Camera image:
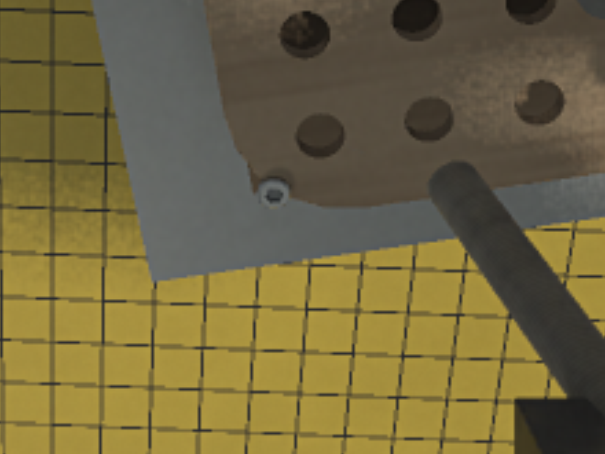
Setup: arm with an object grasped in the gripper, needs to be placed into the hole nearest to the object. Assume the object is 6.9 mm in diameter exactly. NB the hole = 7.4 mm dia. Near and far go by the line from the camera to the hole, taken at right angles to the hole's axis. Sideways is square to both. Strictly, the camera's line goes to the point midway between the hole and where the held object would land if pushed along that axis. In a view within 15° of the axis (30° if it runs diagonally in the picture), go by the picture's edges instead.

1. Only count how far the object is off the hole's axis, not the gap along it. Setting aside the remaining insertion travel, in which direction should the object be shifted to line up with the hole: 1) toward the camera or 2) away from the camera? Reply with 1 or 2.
2

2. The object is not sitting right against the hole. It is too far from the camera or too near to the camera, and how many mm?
Too near to the camera, by 4.8 mm.

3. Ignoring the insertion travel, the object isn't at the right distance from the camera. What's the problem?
It's too close to the camera.

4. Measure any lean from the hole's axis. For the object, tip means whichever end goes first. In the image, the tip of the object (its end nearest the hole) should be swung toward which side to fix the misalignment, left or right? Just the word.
right

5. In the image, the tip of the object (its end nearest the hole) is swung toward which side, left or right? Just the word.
left

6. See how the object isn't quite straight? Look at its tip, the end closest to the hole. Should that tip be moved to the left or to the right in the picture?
Right

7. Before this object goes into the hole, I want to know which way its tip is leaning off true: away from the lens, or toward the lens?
Toward the lens
